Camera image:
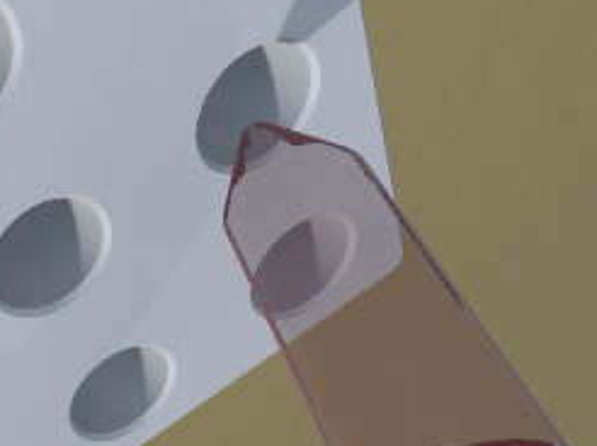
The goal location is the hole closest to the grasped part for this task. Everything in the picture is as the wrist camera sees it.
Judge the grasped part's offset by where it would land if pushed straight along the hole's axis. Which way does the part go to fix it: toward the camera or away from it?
Away from the camera, 5.4 mm.
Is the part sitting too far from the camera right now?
No
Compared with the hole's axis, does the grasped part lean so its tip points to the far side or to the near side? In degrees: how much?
14 degrees to the far side
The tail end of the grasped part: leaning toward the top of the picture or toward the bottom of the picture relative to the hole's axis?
down
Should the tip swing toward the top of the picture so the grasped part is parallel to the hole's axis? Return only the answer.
no
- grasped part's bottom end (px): [257, 135]
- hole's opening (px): [258, 109]
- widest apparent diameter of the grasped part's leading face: 36 px
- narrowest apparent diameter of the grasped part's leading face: 25 px
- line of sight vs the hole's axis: 48 degrees
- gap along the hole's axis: 7.1 mm
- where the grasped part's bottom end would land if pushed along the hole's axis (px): [219, 113]
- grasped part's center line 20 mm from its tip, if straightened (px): [383, 210]
